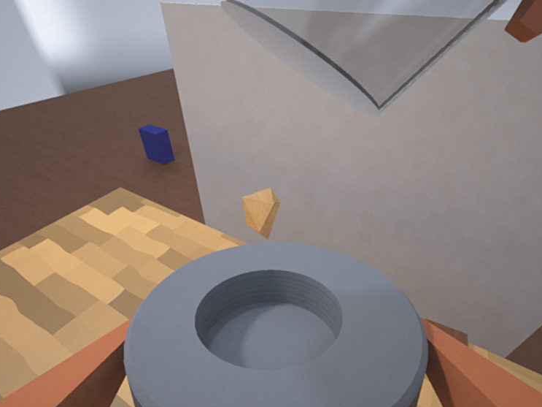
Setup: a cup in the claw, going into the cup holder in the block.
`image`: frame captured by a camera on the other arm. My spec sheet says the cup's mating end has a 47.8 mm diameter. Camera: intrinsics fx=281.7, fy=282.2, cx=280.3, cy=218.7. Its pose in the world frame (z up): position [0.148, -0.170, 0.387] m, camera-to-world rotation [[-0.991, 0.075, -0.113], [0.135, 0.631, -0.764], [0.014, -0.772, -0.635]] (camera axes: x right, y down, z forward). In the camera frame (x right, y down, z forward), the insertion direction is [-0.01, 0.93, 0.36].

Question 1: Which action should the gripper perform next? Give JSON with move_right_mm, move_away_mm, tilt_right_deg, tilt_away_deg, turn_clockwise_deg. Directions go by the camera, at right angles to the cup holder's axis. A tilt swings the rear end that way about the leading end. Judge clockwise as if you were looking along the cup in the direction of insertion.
{"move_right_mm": -9.8, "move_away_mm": 1.5, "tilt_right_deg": -31, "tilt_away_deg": 2, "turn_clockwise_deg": 0}
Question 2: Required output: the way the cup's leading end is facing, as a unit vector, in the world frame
[0.54, 0.16, -0.83]
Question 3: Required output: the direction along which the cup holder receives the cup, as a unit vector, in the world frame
[0.03, 0.31, -0.95]
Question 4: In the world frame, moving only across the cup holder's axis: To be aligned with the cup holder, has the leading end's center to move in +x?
Yes
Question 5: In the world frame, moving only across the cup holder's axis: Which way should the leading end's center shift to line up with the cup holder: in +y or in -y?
-y
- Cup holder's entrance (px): [269, 307]
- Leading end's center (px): [303, 65]
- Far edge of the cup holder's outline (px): [272, 269]
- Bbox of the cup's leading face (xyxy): [220, 1, 380, 116]
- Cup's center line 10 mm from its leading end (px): [325, 27]
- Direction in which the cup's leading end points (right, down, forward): [-0.52, 0.78, 0.34]
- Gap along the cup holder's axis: 0.079 m
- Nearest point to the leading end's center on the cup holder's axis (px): [266, 66]
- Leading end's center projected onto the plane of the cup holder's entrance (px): [296, 310]
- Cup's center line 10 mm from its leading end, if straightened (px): [305, 20]
